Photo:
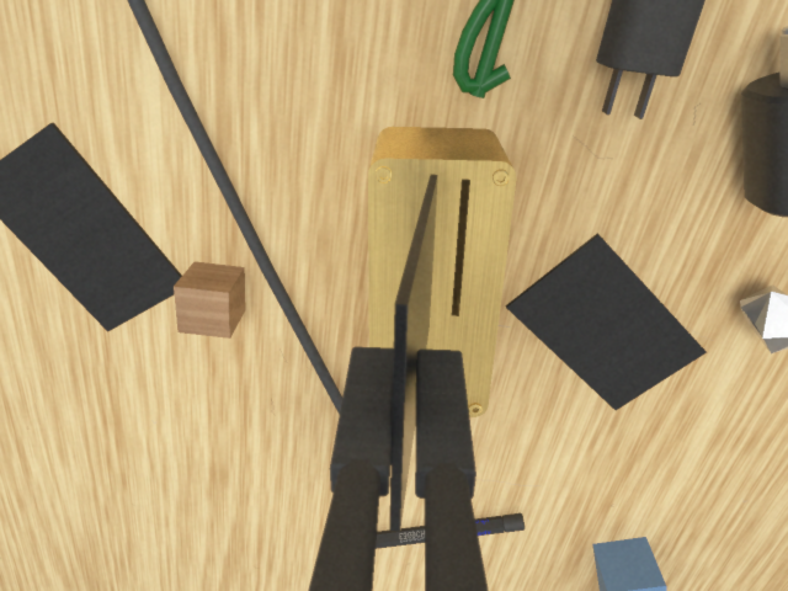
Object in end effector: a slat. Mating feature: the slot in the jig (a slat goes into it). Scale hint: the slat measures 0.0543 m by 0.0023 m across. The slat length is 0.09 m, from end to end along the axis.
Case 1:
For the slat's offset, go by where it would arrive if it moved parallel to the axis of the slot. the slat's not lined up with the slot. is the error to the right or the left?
to the left
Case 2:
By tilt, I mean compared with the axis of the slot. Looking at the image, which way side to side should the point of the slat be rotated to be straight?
Left
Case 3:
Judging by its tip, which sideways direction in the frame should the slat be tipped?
Left
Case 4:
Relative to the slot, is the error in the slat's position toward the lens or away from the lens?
Toward the lens
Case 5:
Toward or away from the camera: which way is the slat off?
Toward the camera
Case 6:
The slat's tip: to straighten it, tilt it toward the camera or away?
Toward, by 3°.
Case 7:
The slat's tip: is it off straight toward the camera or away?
Away, by 3°.
